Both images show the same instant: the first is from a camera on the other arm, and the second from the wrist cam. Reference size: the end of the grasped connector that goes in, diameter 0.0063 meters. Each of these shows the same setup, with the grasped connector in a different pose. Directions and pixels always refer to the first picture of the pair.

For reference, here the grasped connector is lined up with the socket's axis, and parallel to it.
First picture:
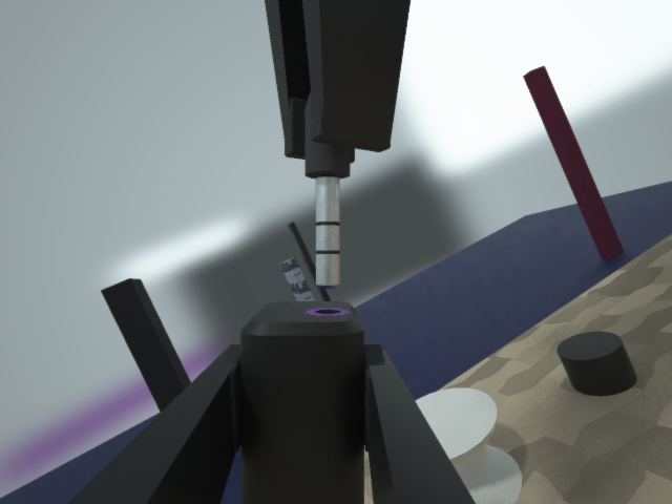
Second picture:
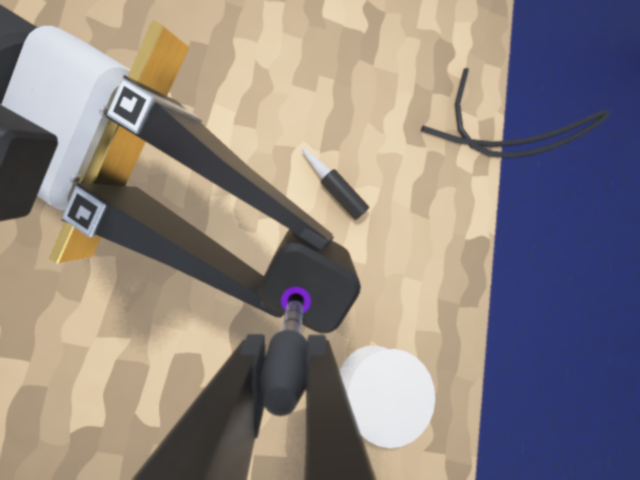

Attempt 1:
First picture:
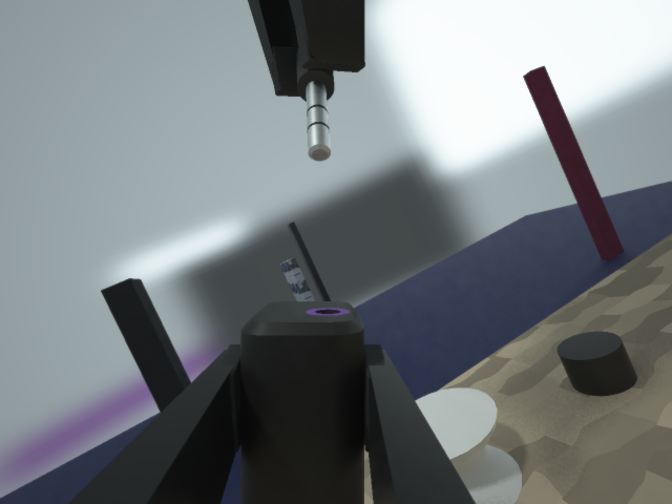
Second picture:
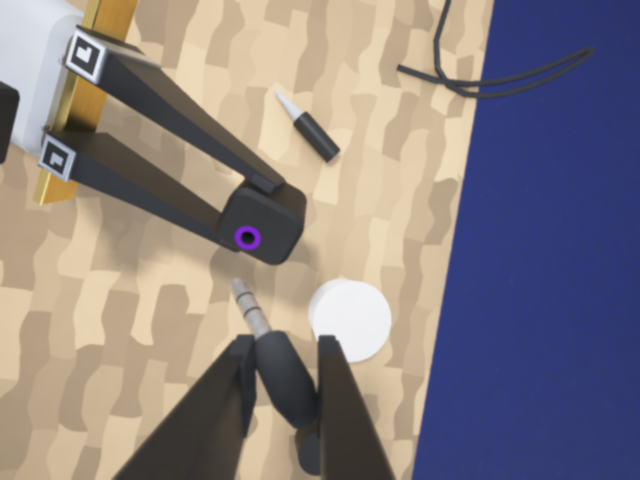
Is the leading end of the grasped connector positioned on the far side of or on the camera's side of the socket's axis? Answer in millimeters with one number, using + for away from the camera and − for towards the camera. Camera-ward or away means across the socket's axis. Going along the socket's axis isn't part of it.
3.5
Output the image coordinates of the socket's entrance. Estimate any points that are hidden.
(327, 311)

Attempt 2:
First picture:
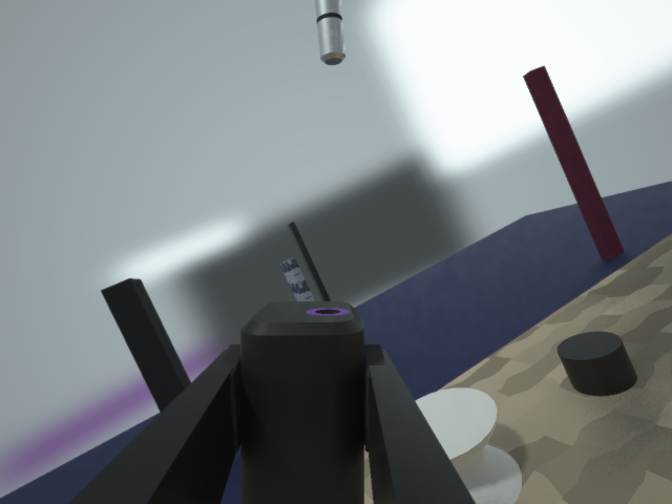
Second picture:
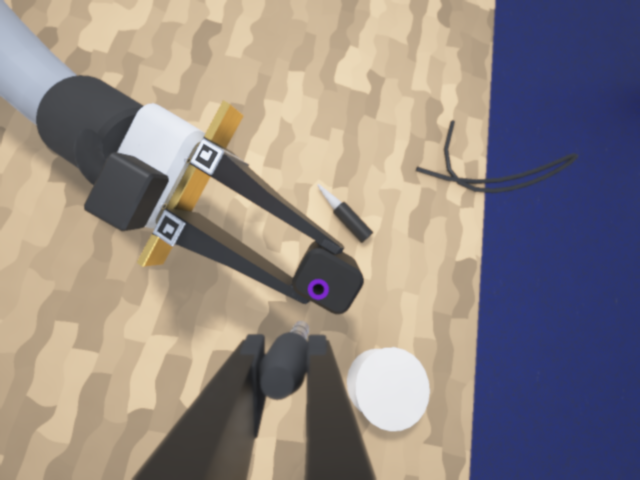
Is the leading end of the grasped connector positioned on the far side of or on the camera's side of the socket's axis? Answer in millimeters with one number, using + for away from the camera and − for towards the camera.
-5.0
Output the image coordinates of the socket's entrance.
(327, 311)

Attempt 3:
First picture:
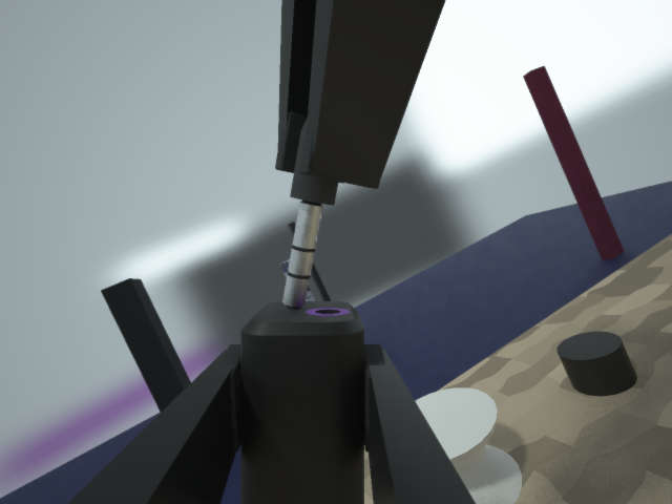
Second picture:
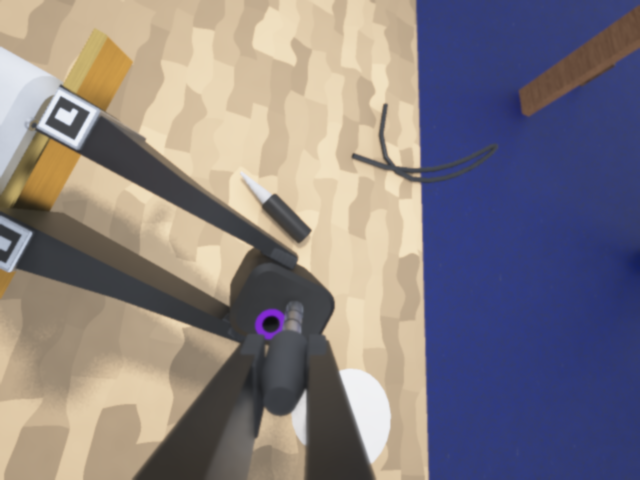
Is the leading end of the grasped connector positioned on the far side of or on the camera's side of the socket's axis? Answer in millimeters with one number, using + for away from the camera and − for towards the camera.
5.6
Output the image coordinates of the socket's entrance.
(327, 311)

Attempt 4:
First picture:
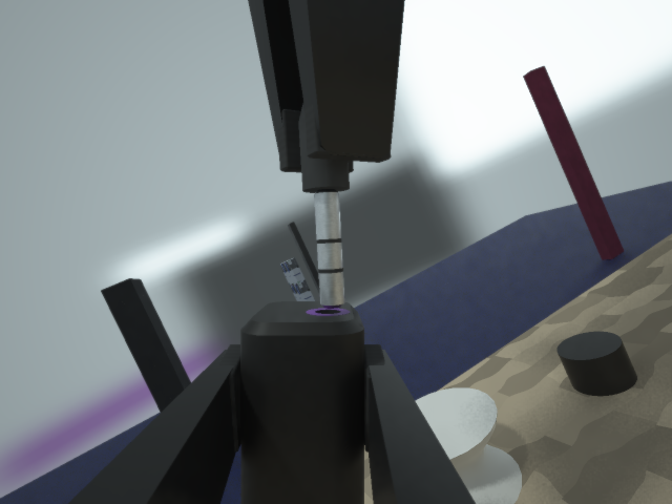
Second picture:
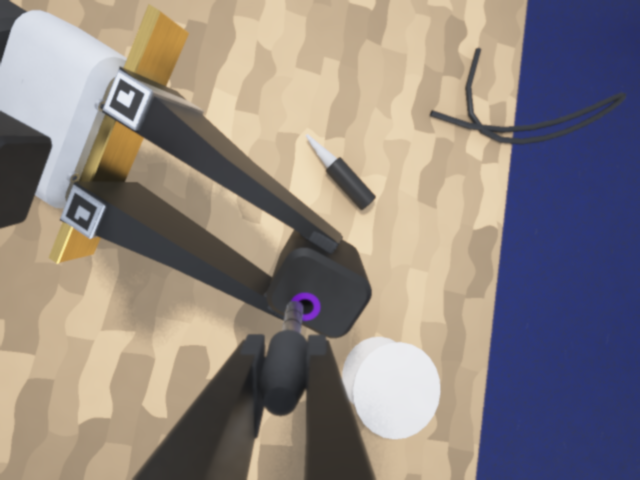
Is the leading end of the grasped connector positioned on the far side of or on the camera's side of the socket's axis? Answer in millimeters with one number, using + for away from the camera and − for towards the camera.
-3.7
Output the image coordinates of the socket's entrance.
(327, 311)
